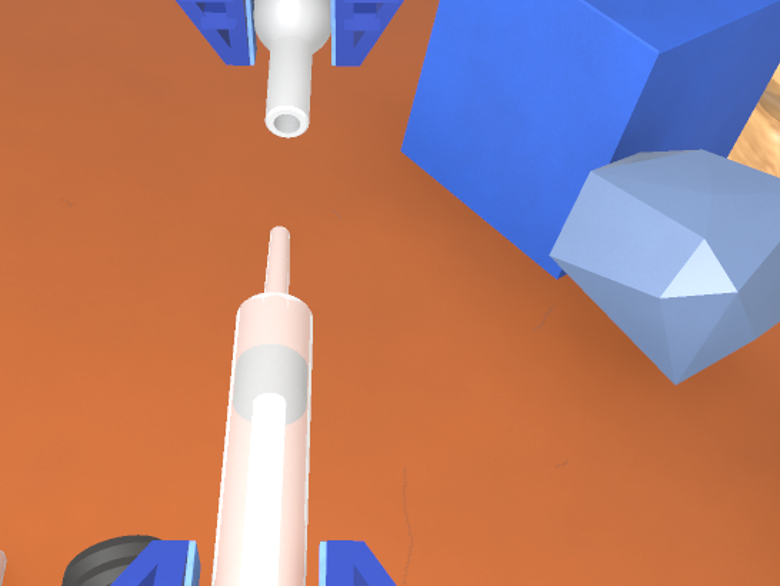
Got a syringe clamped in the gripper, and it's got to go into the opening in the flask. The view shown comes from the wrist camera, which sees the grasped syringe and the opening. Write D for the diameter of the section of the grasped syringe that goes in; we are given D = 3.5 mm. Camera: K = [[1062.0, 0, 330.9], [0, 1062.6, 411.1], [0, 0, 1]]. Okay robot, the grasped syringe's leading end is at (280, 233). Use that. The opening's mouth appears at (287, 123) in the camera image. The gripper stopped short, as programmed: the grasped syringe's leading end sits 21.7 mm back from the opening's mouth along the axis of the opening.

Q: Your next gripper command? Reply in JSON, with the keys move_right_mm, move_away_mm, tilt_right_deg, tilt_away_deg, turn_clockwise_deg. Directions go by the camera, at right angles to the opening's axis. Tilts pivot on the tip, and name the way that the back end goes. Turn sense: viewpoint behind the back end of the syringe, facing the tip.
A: {"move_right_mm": 0.0, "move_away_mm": 0.0, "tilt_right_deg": 0, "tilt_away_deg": 11, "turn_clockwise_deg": 0}

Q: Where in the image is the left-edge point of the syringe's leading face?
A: (270, 233)

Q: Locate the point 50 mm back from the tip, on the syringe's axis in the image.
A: (262, 517)

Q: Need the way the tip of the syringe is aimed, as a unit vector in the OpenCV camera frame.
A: [0.01, -0.76, 0.65]

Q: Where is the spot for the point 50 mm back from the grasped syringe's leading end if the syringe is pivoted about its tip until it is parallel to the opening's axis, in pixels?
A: (260, 555)
